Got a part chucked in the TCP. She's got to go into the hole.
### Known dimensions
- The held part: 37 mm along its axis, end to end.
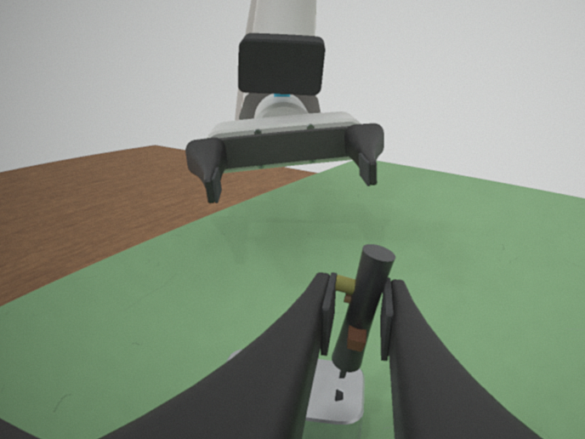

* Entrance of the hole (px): (339, 395)
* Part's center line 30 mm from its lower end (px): (371, 276)
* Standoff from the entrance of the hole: 9 mm
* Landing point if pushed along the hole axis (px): (340, 398)
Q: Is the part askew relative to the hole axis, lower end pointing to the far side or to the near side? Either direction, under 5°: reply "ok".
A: ok
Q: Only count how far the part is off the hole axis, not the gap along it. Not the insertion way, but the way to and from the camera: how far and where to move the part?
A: 1 mm farther from the camera
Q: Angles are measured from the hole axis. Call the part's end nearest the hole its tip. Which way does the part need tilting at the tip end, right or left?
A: Right
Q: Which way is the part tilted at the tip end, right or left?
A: Left
